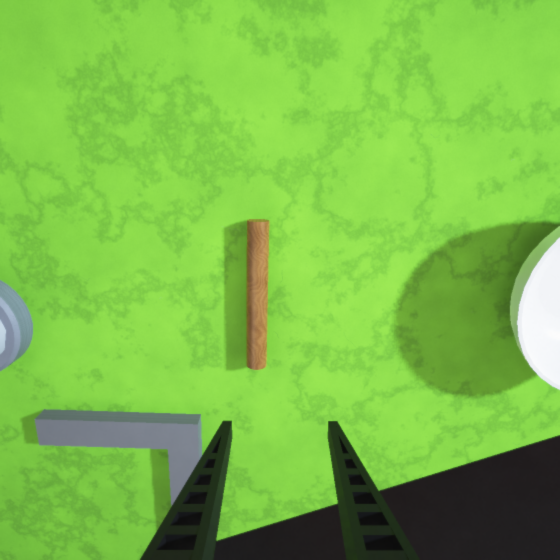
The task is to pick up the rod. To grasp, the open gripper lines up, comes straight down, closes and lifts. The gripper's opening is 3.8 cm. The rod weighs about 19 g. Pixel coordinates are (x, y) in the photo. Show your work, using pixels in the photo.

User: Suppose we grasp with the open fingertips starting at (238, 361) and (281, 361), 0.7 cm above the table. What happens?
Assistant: Way in: clear.
The fingers overlap it by 1.0 cm from their tips.
Width at the pads: 1.7 cm
Once gripped, the pads press on it head-on.
Weight: about 19 g
Center of mass: (257, 296), 6.2 cm horizontally from the middle of where it's gripped
The pads can hold that.
Answer: It's held firmly, and lifts cleanly.
